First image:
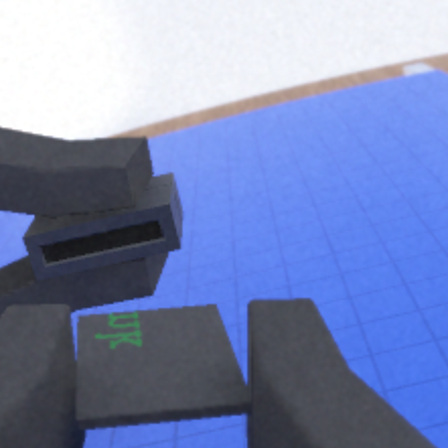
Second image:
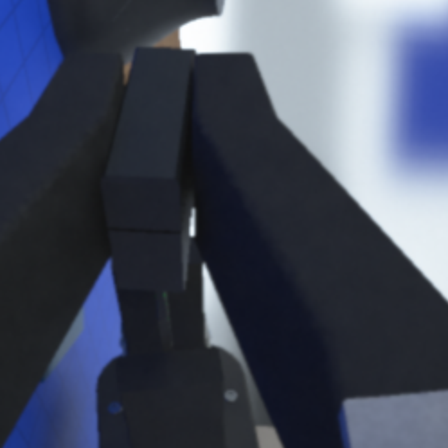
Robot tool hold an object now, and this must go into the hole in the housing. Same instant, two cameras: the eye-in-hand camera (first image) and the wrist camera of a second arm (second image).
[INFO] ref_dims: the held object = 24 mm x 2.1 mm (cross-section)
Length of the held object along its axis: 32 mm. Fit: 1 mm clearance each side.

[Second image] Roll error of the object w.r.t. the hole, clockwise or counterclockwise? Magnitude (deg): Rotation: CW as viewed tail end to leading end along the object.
11° clockwise

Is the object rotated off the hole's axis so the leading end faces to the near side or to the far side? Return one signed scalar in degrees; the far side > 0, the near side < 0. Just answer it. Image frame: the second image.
-8

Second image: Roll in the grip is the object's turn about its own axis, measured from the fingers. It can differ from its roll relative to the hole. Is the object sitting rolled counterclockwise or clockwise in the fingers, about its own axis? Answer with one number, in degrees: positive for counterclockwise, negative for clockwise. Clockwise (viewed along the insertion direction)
0

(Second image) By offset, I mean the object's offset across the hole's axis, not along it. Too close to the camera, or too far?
Too far.
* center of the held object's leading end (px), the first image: (147, 314)
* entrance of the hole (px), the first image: (100, 243)
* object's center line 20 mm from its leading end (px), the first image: (157, 372)
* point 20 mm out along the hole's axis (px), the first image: (87, 283)
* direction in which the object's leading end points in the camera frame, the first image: [-0.14, -0.48, 0.87]
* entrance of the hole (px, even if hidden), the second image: (162, 214)
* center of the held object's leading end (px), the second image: (157, 270)
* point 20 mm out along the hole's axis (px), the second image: (167, 284)
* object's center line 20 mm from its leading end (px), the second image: (163, 310)
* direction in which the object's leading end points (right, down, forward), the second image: [-0.02, -0.69, -0.72]
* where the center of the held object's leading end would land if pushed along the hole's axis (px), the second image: (148, 169)
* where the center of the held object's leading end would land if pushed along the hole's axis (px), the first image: (156, 248)

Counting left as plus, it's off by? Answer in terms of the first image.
-12 mm

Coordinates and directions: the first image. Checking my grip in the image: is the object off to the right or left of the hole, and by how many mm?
Right, 12 mm
